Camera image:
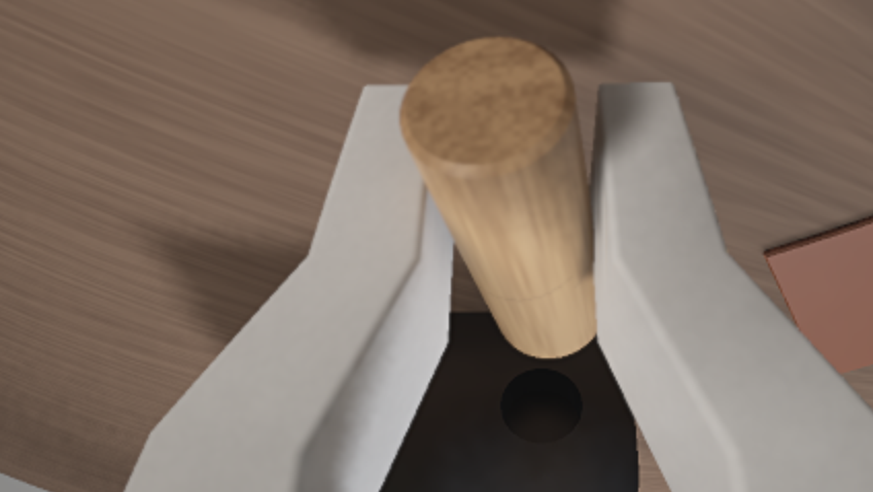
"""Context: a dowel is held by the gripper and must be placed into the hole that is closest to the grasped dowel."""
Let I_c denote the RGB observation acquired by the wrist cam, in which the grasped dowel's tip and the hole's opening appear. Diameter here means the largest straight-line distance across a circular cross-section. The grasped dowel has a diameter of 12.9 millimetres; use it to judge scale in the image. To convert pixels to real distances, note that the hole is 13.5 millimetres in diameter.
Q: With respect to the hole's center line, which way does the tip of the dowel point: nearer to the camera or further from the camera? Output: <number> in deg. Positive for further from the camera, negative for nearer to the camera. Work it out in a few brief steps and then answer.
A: Tip at [550, 308]
30 mm back along its center line: [508, 175]
If it were straight, that would be at [552, 151]
The difference has a component of 22.3 px nearer to the camera
At about 9.38 px/mm, that's 22.3 / 9.38 = 2.4 mm
Its rear end leans asin(2.4 / 30) = 5° that way, so its tip points further from the camera
=> +5
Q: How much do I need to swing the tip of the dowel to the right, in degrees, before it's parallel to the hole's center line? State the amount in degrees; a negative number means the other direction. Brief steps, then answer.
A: Tip at [550, 308]
30 mm back along its center line: [508, 175]
If it were straight, that would be at [552, 151]
The difference has a component of 44.3 px to the left
At about 11.95 px/mm, that's 44.3 / 11.95 = 3.7 mm
Its rear end leans asin(3.7 / 30) = 7° that way, so its tip points to the right
=> -7
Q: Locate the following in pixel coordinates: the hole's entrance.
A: [541, 405]
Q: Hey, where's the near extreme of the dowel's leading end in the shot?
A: [551, 354]
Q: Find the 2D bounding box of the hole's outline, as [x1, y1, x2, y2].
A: [500, 368, 582, 443]
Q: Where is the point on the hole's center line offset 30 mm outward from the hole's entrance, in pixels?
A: [540, 333]
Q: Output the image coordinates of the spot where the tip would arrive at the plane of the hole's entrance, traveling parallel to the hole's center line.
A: [549, 406]
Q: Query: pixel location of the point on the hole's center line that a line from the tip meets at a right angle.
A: [539, 307]
